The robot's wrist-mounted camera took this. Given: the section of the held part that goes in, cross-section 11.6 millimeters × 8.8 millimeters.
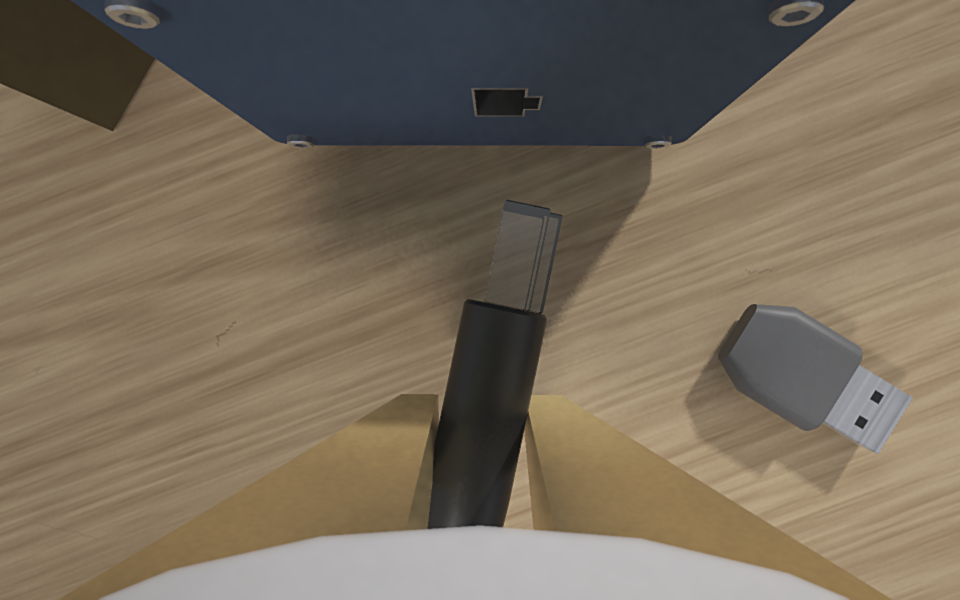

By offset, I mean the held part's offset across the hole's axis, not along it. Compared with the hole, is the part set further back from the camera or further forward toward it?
Further back
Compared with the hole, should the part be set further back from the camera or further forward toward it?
Further forward
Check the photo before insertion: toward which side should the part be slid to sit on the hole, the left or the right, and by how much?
The left, 4.0 mm
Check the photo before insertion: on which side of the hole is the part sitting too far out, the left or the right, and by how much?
The right, 4.0 mm
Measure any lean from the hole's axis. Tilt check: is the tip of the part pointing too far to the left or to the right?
right
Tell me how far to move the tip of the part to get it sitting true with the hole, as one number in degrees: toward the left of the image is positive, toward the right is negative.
11°
